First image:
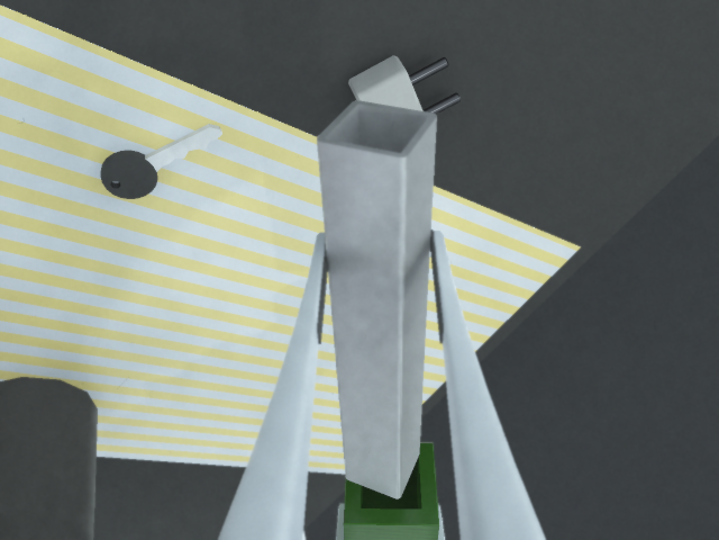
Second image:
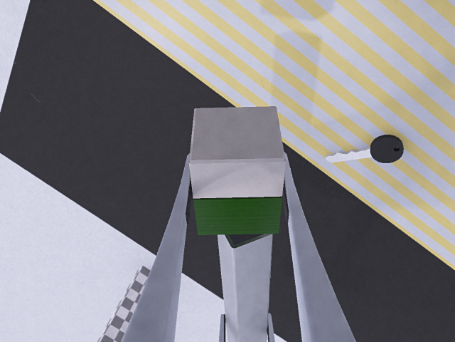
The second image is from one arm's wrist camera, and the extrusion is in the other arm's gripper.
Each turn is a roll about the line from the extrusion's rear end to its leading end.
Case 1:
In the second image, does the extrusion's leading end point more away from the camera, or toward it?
toward
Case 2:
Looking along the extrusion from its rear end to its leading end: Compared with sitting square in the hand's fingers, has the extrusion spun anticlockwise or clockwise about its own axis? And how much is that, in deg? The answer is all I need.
clockwise, 23°
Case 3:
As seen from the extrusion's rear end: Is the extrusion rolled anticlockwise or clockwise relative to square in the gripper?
clockwise
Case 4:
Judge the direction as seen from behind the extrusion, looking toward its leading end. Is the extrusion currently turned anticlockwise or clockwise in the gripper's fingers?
clockwise
